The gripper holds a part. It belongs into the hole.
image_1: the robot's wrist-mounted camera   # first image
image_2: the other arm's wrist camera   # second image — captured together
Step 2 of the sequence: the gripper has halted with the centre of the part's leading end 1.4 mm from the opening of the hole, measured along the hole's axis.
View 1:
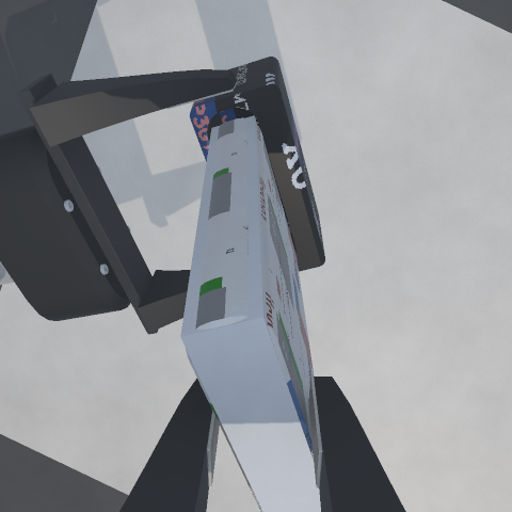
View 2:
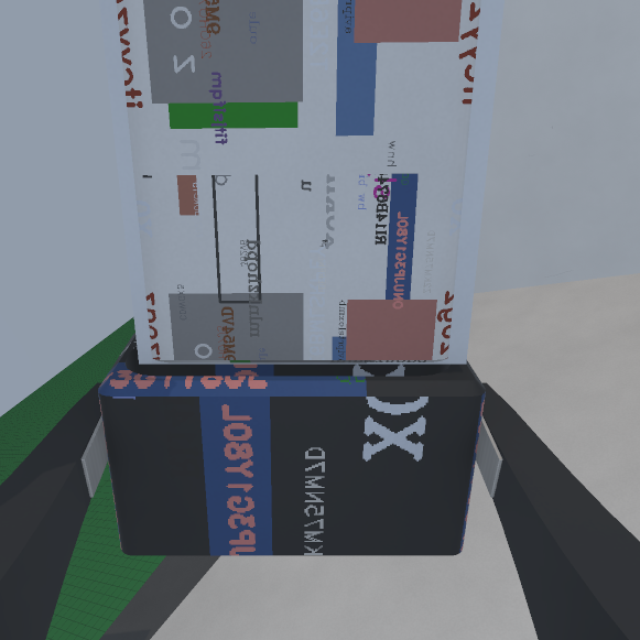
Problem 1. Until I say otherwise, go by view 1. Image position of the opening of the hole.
(255, 196)
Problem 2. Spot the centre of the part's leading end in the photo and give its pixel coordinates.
(258, 203)
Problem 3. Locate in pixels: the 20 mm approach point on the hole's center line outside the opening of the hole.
(254, 219)
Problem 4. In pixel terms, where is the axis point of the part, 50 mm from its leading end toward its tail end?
(260, 265)
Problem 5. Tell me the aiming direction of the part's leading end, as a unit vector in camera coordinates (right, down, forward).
[-0.03, -0.60, 0.80]
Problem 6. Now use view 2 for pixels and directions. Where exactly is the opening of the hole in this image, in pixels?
(287, 355)
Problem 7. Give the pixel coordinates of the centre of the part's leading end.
(299, 349)
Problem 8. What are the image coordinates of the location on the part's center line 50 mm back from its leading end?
(298, 120)
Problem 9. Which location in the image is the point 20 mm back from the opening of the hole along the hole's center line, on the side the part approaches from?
(287, 272)
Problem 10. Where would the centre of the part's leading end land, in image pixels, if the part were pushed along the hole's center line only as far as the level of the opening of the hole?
(299, 354)
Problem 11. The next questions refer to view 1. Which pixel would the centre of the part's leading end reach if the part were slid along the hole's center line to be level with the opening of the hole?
(258, 202)
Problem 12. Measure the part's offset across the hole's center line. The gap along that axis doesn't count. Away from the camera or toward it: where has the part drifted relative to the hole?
Away from it
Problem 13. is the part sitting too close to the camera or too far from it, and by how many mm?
too far from the camera, 2.4 mm
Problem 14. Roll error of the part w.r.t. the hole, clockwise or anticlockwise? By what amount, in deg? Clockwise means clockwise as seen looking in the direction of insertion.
Clockwise, 1.0°
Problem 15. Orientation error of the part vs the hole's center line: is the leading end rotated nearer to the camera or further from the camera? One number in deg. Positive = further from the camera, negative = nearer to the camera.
+1.2
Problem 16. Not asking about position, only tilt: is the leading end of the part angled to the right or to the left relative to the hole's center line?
Left
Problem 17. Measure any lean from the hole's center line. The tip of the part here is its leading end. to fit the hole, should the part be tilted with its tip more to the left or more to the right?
right
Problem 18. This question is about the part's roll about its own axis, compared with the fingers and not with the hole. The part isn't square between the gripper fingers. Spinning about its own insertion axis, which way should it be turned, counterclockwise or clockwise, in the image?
clockwise
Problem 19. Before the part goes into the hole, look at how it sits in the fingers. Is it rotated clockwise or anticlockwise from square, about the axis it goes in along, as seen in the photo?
It's rotated anticlockwise from square.
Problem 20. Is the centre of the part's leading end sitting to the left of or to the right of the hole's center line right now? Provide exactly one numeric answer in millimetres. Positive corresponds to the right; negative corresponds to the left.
+1.4
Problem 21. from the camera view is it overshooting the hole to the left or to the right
to the right
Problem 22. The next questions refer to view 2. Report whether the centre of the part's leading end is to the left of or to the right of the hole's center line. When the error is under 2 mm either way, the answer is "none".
Right
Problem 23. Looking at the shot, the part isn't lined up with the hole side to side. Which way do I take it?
Left
